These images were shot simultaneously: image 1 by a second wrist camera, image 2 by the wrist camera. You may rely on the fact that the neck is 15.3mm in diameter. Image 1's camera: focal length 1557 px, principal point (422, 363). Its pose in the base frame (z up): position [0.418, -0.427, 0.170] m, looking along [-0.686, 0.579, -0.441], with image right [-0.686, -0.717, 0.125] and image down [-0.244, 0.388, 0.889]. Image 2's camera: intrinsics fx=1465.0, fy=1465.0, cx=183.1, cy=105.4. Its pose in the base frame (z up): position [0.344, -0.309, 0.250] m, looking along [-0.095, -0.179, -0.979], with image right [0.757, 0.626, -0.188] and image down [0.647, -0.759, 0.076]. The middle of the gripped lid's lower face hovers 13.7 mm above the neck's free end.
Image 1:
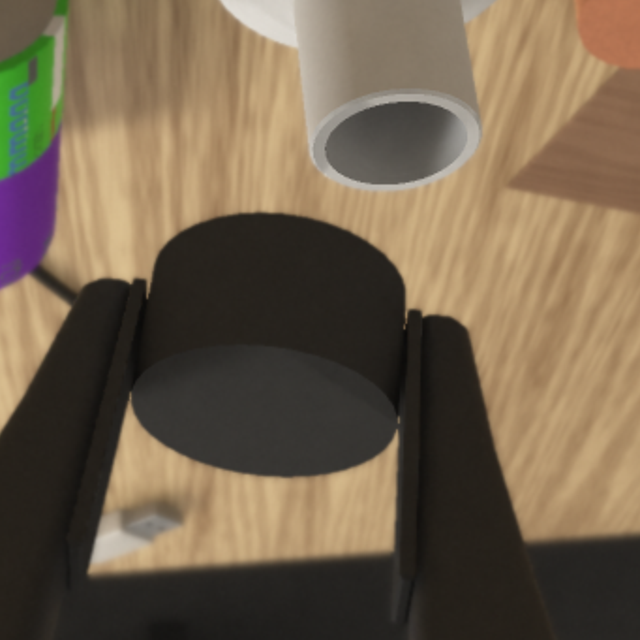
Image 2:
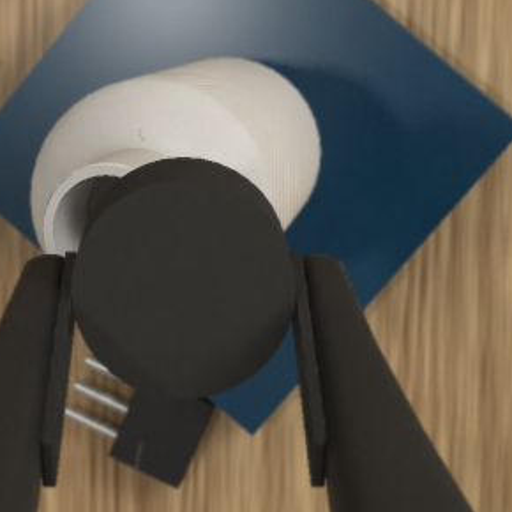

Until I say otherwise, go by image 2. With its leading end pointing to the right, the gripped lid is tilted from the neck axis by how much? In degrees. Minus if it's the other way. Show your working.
Leading end at (183, 258)
10 mm back along its center line: (183, 284)
If it were straight, that would be at (163, 277)
The difference has a component of 19.6 px to the right
At about 10.45 px/mm, that's 19.6 / 10.45 = 1.9 mm
Its back end leans asin(1.9 / 10) = 11° that way, so its leading end points to the left
Final answer: -11

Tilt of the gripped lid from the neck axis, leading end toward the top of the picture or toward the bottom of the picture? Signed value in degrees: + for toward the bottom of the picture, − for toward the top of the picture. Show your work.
Leading end at (183, 258)
10 mm back along its center line: (183, 284)
If it were straight, that would be at (163, 277)
The difference has a component of 7.0 px toward the bottom of the picture
At about 10.51 px/mm, that's 7.0 / 10.51 = 0.7 mm
Its back end leans asin(0.7 / 10) = 4° that way, so its leading end points toward the top of the picture
Final answer: -4

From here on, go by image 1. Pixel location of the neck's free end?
(396, 144)

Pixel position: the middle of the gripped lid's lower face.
(280, 286)

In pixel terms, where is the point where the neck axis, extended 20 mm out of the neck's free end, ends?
(425, 348)

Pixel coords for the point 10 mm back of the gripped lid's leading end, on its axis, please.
(267, 391)

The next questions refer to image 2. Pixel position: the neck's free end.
(107, 230)

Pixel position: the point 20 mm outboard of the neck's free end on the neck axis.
(58, 263)

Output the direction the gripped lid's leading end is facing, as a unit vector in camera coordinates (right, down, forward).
[0.00, -0.14, 0.99]

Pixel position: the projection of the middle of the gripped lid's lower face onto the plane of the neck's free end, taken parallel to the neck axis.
(207, 236)

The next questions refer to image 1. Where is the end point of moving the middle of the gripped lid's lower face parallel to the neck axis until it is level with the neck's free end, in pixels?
(267, 148)
